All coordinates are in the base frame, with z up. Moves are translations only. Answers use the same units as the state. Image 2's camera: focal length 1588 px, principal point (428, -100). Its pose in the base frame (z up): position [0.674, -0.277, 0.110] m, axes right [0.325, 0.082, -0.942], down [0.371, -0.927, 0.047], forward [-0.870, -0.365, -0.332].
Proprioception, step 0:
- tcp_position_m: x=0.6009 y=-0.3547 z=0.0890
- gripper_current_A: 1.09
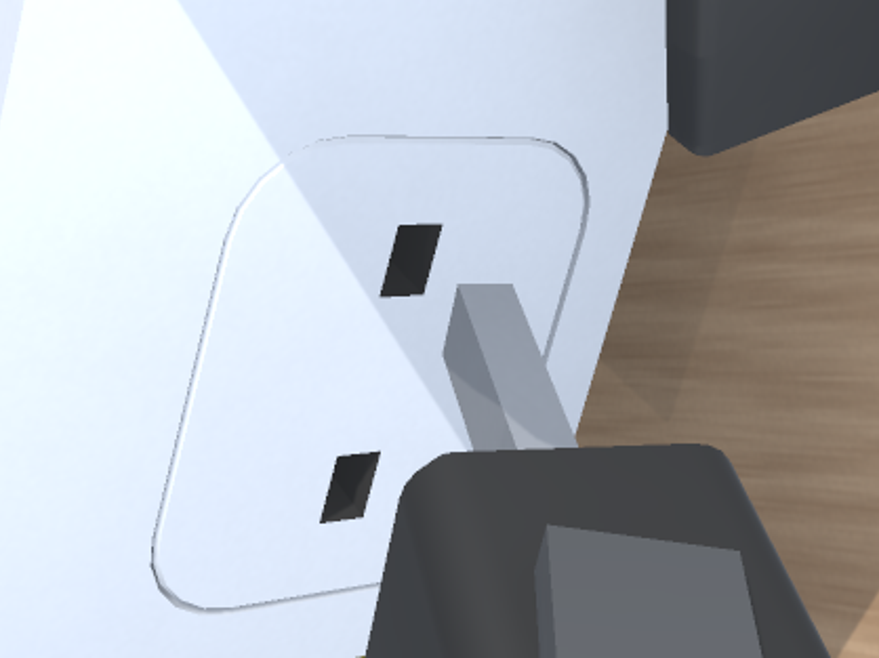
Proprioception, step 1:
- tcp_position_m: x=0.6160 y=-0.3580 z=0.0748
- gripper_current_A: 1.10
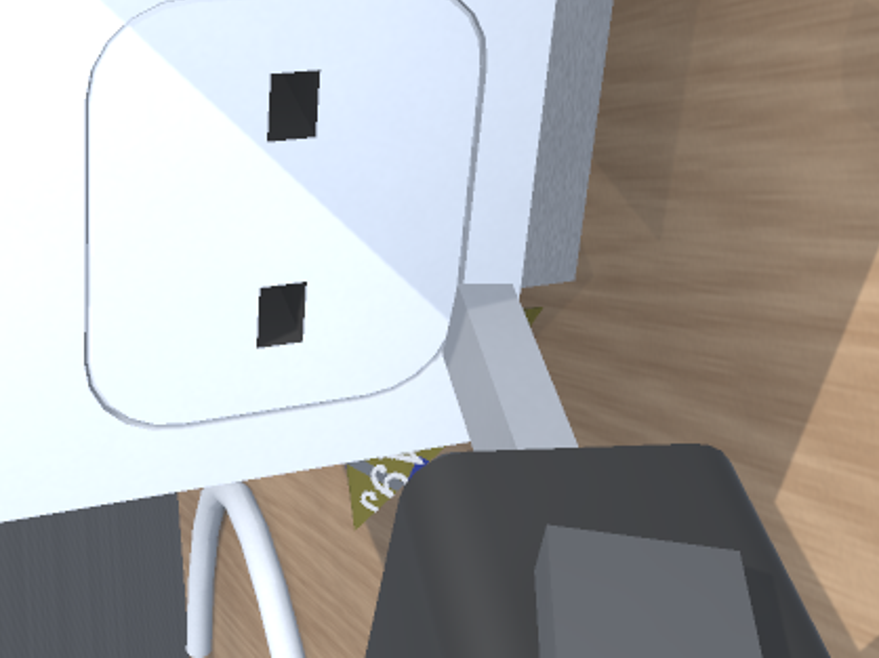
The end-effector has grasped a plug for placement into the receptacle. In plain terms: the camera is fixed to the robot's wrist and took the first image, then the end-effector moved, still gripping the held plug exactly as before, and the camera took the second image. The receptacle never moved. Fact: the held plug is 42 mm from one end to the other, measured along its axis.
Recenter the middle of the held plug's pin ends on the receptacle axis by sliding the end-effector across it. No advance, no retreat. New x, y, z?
x=0.6160 y=-0.3584 z=0.0790
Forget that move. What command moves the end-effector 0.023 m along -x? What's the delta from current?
x=-0.0230 y=0.0000 z=0.0000
